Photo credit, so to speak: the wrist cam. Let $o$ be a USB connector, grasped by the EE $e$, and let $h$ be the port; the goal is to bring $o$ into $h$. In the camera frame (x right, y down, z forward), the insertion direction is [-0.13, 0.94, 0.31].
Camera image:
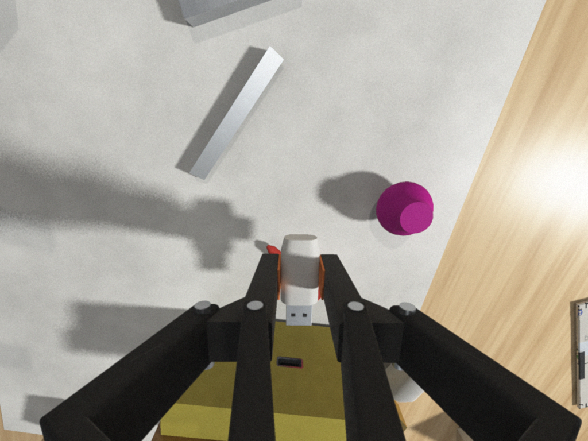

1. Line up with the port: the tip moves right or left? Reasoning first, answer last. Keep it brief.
Tip at (298, 322), port at (289, 362)
Gap along the axis ≈ 30.9 mm
Pushed straight in, it lands at (290, 373)
Its miss has a component of 1.9 px right
Scale that way ≈ 1.93 px/mm
Offset = 1.9 / 1.93 = 1.0 mm
Final answer: left
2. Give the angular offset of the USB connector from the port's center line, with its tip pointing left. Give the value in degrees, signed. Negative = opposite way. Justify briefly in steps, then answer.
Tip at (298, 322)
30 mm back along its center line: (300, 264)
If it were straight, that would be at (308, 266)
The difference has a component of 8.4 px left
At about 2.26 px/mm, that's 8.4 / 2.26 = 3.7 mm
Its rear end leans asin(3.7 / 30) = 7° that way, so its tip points right
Final answer: -7
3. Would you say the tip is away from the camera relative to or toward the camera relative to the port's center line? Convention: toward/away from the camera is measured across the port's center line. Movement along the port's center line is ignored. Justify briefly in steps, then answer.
Tip at (298, 322), port at (289, 362)
Gap along the axis ≈ 30.9 mm
Pushed straight in, it lands at (290, 373)
Its miss has a component of 10.7 px toward the camera
Scale that way ≈ 1.54 px/mm
Offset = 10.7 / 1.54 = 6.9 mm
Final answer: toward
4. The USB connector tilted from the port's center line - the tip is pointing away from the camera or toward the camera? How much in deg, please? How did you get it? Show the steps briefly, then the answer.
Tip at (298, 322)
30 mm back along its center line: (300, 264)
If it were straight, that would be at (308, 266)
The difference has a component of 1.3 px away from the camera
At about 1.02 px/mm, that's 1.3 / 1.02 = 1.3 mm
Its rear end leans asin(1.3 / 30) = 2° that way, so its tip points toward the camera
Final answer: toward, 2°
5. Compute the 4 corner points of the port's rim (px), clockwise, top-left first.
(278, 357), (301, 359), (301, 367), (278, 364)
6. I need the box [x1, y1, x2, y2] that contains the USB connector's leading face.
[285, 319, 311, 325]
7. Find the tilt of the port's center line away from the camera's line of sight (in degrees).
46°
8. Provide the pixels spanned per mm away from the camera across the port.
1.5
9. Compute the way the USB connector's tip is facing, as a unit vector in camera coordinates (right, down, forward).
[-0.02, 0.97, 0.26]
